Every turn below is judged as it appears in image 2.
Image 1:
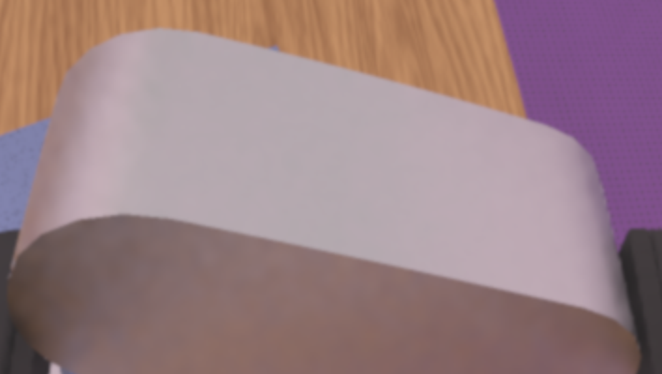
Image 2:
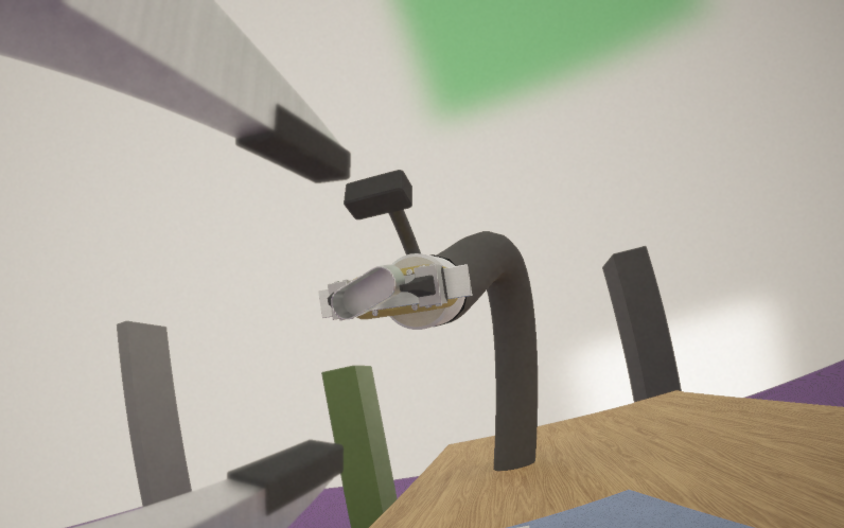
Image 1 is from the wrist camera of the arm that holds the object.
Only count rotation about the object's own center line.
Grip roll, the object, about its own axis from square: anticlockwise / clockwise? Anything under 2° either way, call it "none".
anticlockwise
